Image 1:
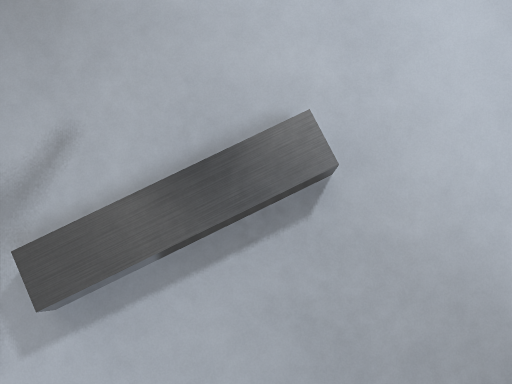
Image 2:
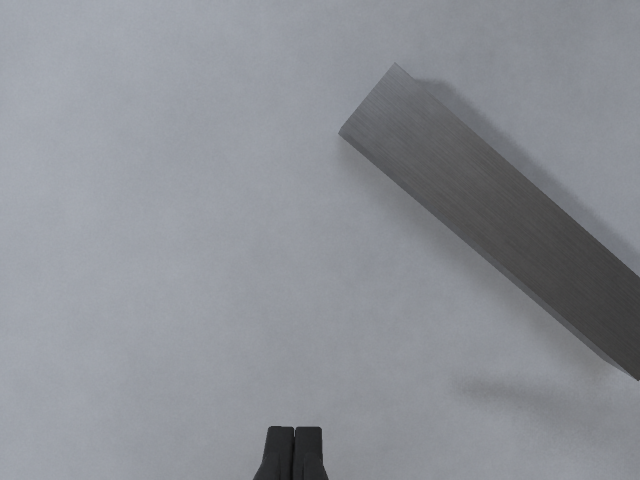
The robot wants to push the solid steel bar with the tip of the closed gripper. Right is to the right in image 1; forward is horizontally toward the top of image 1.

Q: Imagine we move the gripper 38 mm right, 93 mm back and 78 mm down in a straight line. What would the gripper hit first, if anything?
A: The solid steel bar
